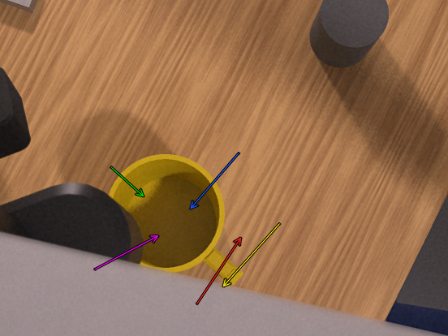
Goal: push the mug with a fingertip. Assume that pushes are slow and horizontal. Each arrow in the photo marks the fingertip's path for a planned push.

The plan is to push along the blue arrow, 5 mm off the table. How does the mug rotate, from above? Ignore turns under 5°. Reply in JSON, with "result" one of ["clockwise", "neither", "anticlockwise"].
{"result": "neither"}
